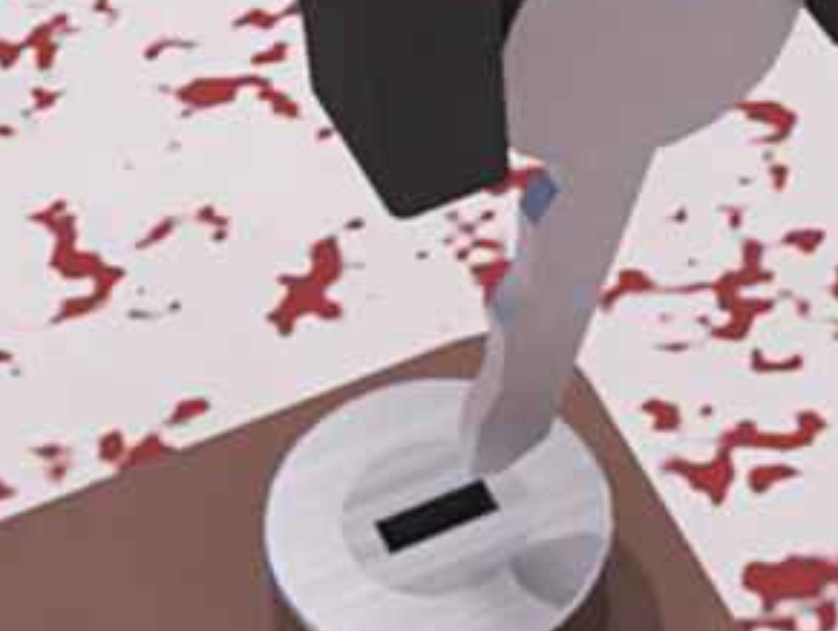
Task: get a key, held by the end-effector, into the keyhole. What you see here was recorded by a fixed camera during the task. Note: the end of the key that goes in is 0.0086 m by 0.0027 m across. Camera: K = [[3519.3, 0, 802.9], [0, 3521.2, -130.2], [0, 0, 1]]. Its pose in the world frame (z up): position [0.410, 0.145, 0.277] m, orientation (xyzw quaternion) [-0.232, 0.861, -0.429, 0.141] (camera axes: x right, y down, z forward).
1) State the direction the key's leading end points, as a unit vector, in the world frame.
[0.29, 0.19, -0.94]
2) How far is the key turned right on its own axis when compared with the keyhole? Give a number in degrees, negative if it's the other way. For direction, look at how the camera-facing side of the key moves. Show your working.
Across its leading end, its midline runs from (464, 465) to (494, 458)
Matched to the keyhole, that would run from (464, 465) to (494, 459)
So it's rolled about 0°
Answer: 0
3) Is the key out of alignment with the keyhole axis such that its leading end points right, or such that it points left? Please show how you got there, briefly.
Leading end at (479, 462)
30 mm back along its center line: (585, 171)
If it were straight, that would be at (467, 207)
The difference has a component of 120.9 px right
At about 14.35 px/mm, that's 120.9 / 14.35 = 8.4 mm
Its rear end leans asin(8.4 / 30) = 16° that way, so its leading end points left
Answer: left
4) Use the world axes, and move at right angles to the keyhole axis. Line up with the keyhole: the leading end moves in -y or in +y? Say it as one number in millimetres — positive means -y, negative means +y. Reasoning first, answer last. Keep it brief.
Move right ≈ -3.5 mm, along [-0.78, -0.62, -0.06]
Move away from the camera ≈ 1.3 mm, along [0.60, -0.78, 0.16]
y: -3.5 × -0.62 + 1.3 × -0.78 = 1.2 mm
Answer: -1.2
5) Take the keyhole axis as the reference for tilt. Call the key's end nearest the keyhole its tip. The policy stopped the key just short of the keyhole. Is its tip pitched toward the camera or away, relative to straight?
Its tip is pitched toward the camera.
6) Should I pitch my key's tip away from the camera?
Yes.
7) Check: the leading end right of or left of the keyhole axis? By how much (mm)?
3.5 mm right
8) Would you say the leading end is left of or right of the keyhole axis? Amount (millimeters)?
3.5 mm right
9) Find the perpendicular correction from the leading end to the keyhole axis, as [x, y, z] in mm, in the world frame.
[3.5, 1.1, 0.4]
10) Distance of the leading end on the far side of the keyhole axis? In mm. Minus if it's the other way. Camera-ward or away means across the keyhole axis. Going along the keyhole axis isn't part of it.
-1.3
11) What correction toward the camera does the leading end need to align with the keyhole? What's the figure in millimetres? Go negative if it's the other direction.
-1.3
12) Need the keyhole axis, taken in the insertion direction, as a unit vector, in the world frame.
[0.15, -0.09, -0.99]
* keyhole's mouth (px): (436, 516)
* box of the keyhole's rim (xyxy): [372, 477, 500, 556]
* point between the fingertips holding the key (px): (631, 49)
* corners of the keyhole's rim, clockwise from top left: (372, 523), (482, 477), (500, 510), (390, 556)
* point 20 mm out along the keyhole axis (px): (426, 358)
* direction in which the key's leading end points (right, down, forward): [-0.30, 0.78, 0.55]
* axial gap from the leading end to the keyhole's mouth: 8.5 mm
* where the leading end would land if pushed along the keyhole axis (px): (482, 527)
